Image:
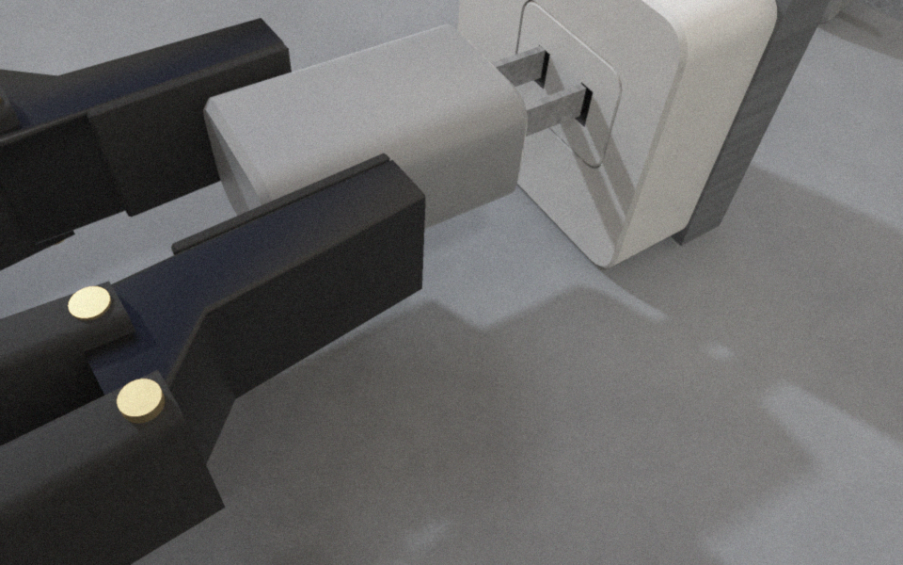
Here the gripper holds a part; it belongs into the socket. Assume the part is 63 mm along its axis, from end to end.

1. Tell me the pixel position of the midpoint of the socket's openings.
(561, 85)
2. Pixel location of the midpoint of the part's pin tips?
(561, 80)
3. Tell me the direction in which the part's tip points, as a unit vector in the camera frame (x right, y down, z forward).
[0.85, -0.38, 0.35]
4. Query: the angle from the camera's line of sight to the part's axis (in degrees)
57°
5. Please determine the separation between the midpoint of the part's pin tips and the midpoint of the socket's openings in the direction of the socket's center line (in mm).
0 mm
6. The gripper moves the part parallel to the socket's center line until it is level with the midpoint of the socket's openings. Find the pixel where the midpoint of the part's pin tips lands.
(563, 79)
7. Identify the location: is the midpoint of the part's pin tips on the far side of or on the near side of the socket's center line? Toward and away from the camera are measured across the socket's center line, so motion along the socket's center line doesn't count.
Near side
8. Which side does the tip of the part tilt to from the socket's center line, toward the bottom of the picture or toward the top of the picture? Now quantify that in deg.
Down, 1°
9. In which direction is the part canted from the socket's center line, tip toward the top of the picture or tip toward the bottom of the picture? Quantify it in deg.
Down, 1°
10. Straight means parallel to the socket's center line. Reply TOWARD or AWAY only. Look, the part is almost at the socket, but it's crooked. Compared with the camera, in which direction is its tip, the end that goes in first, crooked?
TOWARD
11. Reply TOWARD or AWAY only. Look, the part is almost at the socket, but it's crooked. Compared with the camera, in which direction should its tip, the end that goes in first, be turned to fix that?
AWAY
